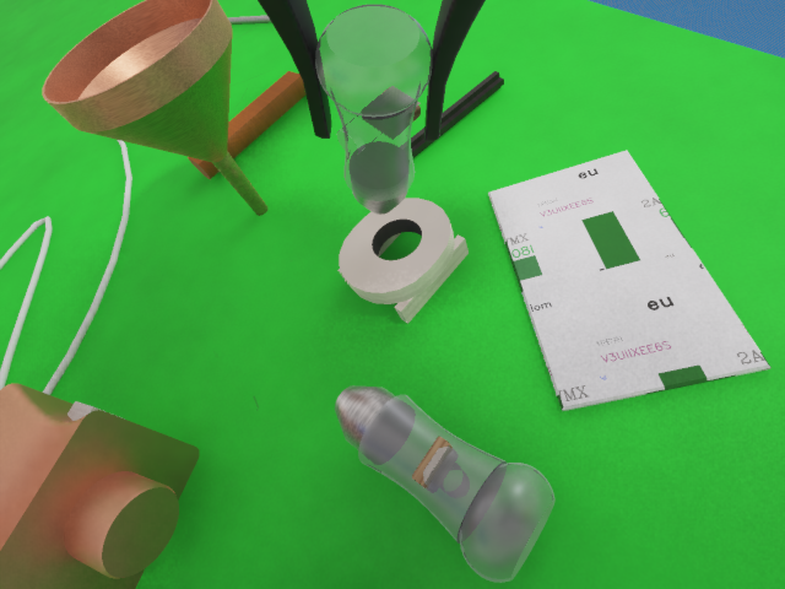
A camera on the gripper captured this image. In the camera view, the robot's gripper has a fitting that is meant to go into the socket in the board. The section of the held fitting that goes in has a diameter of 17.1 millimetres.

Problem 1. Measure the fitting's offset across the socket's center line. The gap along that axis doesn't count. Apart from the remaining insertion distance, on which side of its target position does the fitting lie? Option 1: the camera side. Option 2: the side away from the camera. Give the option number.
2

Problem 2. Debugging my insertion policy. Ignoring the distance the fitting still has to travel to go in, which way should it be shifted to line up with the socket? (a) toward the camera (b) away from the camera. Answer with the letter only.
a

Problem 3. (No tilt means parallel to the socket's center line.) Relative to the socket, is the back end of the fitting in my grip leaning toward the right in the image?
Yes

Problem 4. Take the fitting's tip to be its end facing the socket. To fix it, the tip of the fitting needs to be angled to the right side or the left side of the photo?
It needs to be angled to the right side.

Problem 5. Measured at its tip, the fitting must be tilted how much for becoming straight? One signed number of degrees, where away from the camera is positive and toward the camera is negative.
-15°

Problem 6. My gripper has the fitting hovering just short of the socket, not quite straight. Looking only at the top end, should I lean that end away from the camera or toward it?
Away from the camera.

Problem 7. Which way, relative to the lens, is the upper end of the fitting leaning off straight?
Toward the lens
